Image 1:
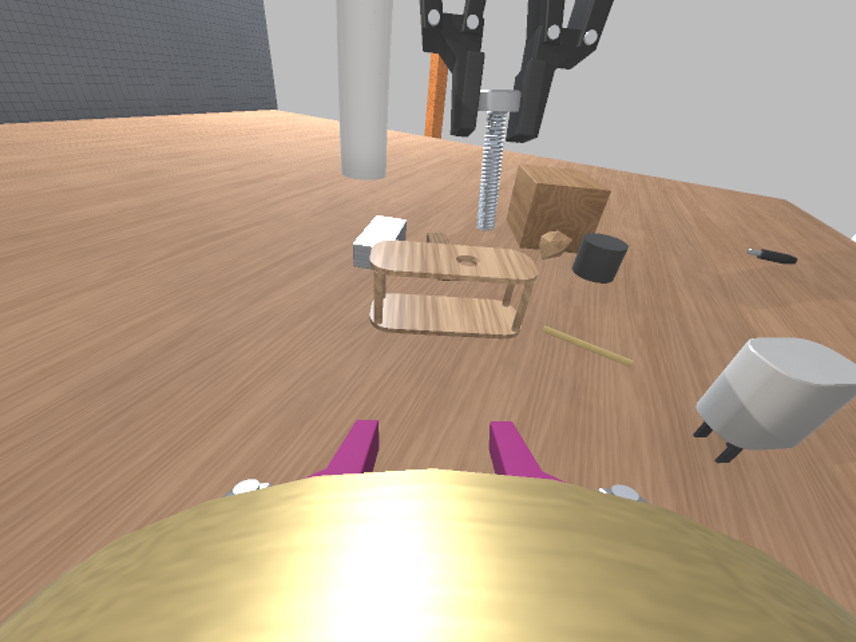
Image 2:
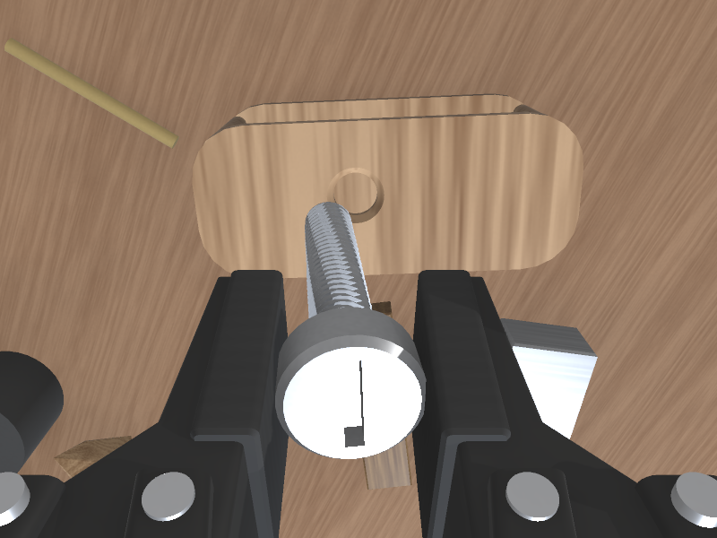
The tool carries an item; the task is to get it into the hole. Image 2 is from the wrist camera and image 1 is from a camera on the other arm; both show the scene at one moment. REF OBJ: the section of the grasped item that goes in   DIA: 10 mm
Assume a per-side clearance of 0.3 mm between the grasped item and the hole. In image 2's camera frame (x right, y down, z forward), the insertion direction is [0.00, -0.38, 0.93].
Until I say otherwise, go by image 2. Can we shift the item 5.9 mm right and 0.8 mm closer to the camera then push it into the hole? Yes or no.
No. Swing the item's tail end 5.0° left and 3.5° closer to the camera, pivoting on its tip. Then make that move, and guide it straight in.
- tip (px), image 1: (485,227)
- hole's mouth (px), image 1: (468,260)
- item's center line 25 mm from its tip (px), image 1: (490,177)
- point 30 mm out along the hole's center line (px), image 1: (477,206)
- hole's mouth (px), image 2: (355,195)
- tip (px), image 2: (327,222)
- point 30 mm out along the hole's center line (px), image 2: (356,237)
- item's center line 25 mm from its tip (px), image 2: (335,276)
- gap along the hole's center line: 19.3 mm
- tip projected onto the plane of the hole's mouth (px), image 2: (330,198)
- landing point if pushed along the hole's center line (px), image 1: (478,261)

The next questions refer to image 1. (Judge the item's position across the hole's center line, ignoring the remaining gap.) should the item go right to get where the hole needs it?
no

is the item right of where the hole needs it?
yes
